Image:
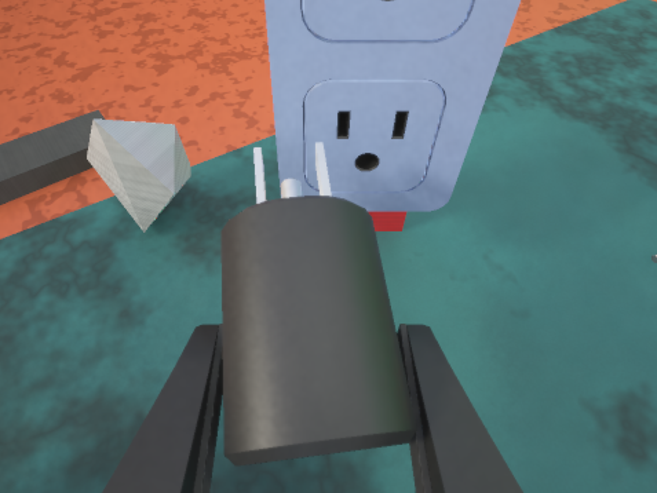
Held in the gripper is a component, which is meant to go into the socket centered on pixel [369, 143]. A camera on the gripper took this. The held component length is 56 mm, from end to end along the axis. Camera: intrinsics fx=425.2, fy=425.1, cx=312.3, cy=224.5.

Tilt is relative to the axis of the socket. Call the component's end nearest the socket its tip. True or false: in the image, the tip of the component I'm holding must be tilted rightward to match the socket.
True
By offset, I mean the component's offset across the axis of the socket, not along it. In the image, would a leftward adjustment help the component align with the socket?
No
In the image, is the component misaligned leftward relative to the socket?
Yes
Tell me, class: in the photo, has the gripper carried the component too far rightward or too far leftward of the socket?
It has carried it too far leftward.
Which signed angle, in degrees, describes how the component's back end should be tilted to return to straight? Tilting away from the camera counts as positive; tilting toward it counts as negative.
-12.0°
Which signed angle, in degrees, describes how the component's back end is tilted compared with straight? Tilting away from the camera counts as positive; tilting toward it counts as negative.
+12.0°
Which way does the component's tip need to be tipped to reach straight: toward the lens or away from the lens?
Away from the lens, by 12.0°.
